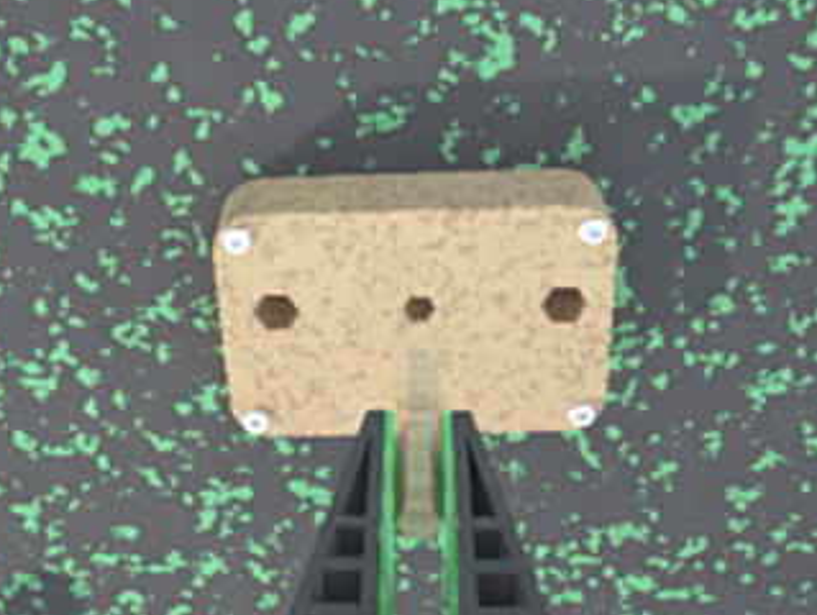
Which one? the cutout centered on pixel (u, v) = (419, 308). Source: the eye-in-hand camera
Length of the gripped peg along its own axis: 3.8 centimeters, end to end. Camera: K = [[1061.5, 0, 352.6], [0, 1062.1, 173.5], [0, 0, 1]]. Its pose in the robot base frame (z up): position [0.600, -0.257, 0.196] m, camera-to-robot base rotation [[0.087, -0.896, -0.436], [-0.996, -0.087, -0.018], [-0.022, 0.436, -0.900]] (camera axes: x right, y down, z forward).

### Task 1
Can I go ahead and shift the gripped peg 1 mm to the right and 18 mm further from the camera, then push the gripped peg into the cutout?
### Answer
Yes. It's already straight, so go ahead.

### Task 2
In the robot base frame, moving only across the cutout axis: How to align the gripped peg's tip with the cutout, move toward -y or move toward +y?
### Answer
-y

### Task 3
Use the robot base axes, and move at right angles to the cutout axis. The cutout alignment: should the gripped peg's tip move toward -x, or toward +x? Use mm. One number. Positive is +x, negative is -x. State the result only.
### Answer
-17

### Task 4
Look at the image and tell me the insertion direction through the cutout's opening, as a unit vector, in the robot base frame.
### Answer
[0.00, 0.00, -1.00]

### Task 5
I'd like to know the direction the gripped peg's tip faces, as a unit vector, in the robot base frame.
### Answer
[0.02, -0.03, -1.00]

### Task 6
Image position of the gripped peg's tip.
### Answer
(418, 362)

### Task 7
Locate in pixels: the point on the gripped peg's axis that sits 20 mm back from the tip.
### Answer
(418, 440)

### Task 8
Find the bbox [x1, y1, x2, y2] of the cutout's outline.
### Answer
[403, 295, 436, 321]

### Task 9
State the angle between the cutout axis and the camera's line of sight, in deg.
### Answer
33

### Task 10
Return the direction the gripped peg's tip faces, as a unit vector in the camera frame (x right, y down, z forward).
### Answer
[0.05, -0.45, 0.89]

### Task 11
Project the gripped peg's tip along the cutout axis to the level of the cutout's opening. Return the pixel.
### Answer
(411, 237)
